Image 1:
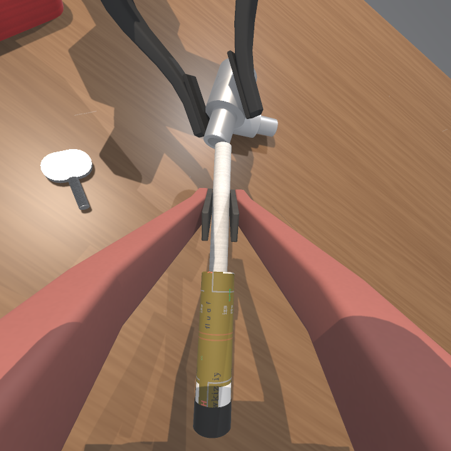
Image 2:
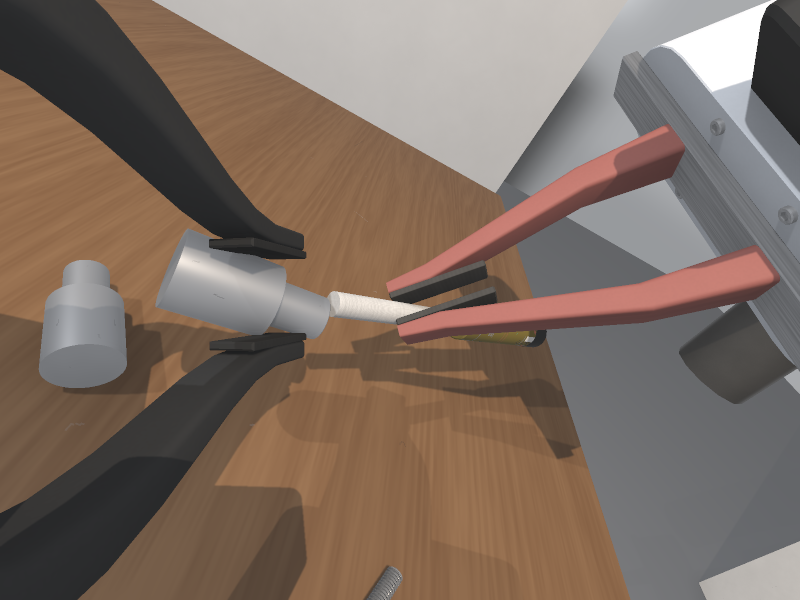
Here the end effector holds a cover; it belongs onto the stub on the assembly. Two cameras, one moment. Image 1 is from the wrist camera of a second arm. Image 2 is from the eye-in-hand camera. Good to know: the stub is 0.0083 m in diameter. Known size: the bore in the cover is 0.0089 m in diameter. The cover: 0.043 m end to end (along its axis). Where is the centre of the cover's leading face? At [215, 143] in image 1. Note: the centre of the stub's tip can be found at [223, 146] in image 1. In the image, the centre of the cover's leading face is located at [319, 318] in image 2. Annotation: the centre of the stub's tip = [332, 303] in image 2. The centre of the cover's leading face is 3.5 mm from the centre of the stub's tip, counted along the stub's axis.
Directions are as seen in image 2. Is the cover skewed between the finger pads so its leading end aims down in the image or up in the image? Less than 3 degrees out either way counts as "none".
Down
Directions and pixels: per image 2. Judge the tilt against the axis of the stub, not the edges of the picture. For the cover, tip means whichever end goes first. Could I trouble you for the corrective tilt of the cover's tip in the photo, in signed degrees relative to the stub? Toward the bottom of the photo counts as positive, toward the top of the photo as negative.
-12°
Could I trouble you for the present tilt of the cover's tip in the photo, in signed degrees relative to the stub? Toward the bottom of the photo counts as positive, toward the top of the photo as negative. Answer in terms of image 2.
+12°
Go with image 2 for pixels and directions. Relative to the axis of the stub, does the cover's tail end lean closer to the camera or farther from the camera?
Farther
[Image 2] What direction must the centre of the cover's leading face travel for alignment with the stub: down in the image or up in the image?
Up
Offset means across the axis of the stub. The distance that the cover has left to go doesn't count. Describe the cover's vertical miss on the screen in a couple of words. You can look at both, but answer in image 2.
Too far down
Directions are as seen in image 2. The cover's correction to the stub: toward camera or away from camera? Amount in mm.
Toward camera, 0.9 mm.
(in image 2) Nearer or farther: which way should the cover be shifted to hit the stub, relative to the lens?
Nearer
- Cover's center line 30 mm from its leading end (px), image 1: [231, 94]
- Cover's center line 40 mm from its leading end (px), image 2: [184, 271]
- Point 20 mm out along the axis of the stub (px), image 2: [273, 295]
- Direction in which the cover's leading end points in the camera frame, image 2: [0.77, 0.33, 0.54]
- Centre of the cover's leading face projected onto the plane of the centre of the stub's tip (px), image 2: [328, 319]
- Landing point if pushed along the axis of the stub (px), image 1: [215, 149]
